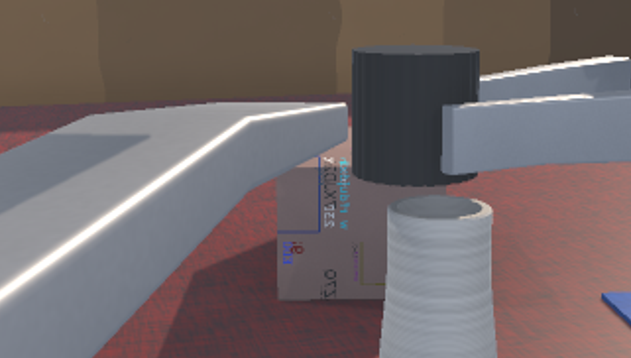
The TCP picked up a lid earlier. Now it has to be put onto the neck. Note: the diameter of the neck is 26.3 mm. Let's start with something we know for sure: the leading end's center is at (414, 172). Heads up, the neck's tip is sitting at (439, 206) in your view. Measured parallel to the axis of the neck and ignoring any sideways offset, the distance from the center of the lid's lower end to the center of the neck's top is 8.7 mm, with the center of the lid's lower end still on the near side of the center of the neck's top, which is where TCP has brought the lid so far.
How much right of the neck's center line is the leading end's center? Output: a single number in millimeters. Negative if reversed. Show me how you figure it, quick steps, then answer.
Leading end at (414, 172), neck at (439, 206)
Gap along the axis ≈ 8.7 mm
Pushed straight on, it lands at (414, 206)
Its miss has a component of 25.5 px left
Scale that way ≈ 3.97 px/mm
Offset = 25.5 / 3.97 = 6.4 mm
So: -6.4
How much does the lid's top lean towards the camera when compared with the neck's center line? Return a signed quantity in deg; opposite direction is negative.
0
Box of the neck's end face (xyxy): [389, 195, 489, 219]
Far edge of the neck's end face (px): (439, 195)
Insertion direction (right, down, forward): [0.00, 0.99, 0.13]
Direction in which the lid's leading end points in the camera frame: [0.00, 0.99, 0.13]
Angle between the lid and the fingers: 90 degrees
